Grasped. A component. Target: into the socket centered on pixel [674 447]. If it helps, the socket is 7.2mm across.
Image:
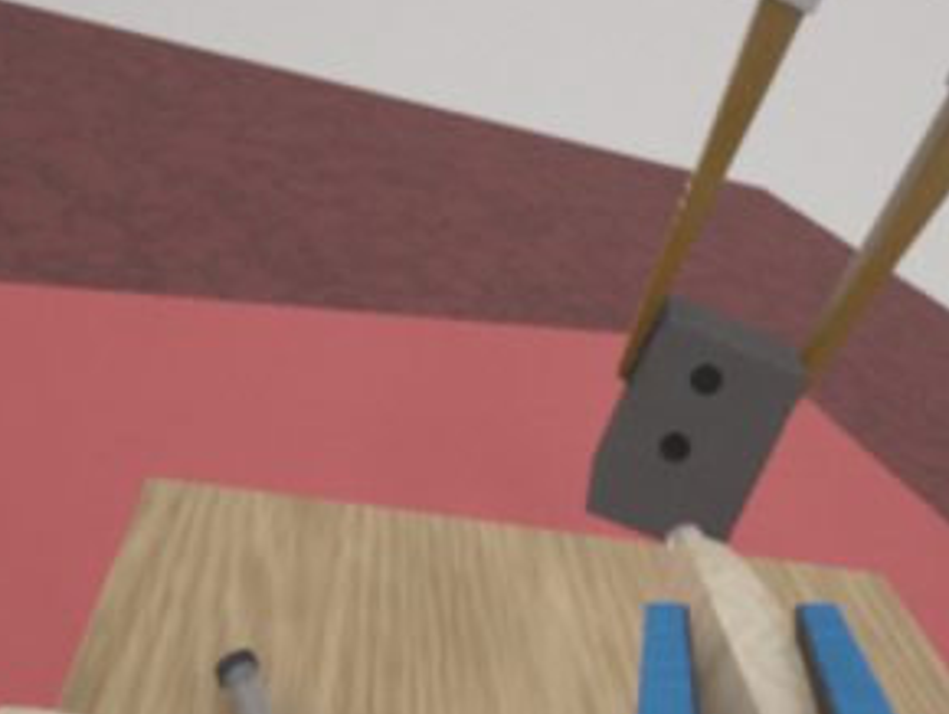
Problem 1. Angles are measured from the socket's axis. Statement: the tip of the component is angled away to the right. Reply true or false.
false

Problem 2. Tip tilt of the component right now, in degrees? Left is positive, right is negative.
+8°

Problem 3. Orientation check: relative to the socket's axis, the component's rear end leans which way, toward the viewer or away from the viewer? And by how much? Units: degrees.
away, 2°

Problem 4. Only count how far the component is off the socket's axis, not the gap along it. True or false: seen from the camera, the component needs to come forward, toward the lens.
True

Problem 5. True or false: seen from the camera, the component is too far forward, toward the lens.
False
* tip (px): (684, 540)
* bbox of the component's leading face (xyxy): [667, 524, 701, 555]
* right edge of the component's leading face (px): (701, 537)
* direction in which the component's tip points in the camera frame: [-0.15, -0.25, 0.96]
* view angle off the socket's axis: 21°
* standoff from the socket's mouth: 25.8 mm
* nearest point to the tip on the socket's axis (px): (680, 495)
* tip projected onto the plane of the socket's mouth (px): (678, 487)
